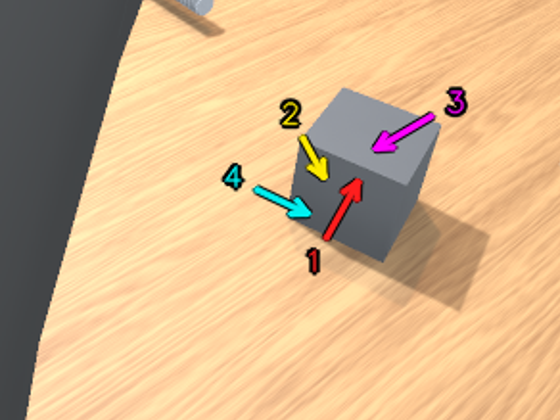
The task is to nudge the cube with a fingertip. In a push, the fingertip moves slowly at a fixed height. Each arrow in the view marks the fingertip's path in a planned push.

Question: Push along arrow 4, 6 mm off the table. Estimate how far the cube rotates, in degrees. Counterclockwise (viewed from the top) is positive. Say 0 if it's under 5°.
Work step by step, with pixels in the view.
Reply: The push goes from (256, 189) to (307, 213).
In the view, it goes mostly right.
The center of mass is at (362, 171). Projected to the push's height, it's at (355, 198).
The push's line passes below the center of mass.
Pushing right, below the center of mass, turns it counterclockwise.
Answer: 18
